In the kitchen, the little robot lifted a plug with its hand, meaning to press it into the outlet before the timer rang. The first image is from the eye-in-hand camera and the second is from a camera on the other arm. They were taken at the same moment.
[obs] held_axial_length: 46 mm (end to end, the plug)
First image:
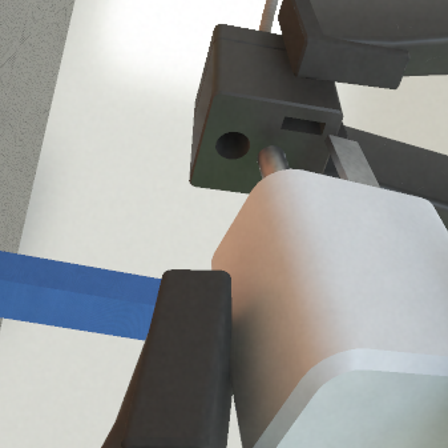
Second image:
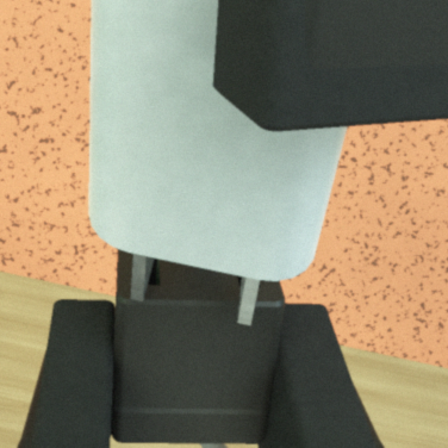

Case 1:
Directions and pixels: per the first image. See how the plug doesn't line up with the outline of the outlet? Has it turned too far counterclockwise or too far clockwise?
clockwise
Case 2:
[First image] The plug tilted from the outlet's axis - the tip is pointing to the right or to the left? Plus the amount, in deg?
9° left
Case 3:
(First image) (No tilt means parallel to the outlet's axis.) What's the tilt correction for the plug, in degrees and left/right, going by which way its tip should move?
9° right
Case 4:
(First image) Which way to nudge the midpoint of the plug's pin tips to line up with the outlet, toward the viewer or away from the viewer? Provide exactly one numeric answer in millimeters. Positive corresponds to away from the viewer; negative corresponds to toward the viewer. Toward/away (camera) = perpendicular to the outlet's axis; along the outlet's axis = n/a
-2
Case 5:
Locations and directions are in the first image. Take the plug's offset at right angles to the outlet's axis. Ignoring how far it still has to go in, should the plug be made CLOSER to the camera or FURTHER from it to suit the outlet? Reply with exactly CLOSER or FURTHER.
CLOSER
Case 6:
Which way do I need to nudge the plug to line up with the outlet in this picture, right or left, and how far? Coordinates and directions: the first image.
Left, 6 mm
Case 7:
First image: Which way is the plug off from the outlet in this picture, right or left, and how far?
Right, 6 mm
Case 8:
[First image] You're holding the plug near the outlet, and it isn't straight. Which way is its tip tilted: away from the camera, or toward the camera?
toward
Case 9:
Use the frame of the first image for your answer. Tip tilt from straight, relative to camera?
3° toward the camera.
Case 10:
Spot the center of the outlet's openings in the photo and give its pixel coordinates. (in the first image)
(265, 150)
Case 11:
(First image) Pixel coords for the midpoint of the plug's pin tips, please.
(299, 161)
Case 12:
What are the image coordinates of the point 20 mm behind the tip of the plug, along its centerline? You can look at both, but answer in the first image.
(332, 253)
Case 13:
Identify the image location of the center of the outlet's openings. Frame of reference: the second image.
(193, 239)
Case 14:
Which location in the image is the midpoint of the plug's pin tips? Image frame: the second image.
(199, 258)
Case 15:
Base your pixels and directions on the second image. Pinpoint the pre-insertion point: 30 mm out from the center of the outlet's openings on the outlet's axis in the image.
(210, 36)
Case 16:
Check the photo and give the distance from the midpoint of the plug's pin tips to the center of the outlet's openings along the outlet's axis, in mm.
2
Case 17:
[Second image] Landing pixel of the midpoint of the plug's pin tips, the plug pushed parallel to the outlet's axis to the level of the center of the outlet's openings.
(198, 269)
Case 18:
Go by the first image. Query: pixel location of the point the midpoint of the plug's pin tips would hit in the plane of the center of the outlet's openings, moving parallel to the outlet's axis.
(298, 155)
